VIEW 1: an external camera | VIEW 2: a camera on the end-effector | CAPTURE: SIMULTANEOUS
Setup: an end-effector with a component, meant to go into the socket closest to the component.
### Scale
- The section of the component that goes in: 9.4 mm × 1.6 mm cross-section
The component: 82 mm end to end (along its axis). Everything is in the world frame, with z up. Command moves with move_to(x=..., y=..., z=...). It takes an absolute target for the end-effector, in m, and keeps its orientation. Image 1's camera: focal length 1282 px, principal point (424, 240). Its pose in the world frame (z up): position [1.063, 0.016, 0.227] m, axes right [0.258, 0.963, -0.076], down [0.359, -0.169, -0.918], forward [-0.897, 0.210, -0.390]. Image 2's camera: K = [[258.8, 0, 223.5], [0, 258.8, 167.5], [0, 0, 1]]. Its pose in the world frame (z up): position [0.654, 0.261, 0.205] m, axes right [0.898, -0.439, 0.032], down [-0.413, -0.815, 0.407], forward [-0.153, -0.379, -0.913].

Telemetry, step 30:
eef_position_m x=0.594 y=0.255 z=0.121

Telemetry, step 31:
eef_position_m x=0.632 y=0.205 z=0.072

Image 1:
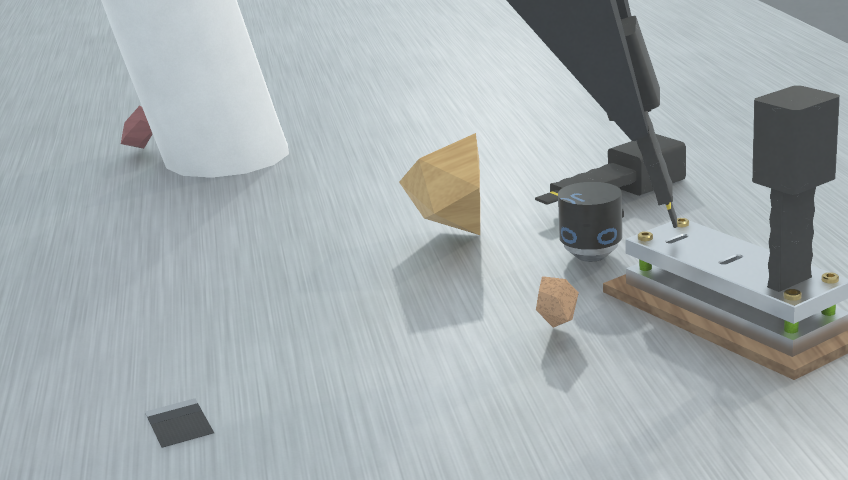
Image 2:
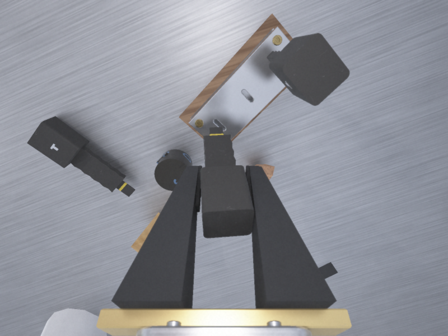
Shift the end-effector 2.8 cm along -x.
move_to(x=0.604, y=0.205, z=0.072)

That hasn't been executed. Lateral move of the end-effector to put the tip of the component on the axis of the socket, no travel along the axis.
move_to(x=0.635, y=0.204, z=0.072)

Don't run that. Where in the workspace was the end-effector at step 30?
x=0.594 y=0.255 z=0.121
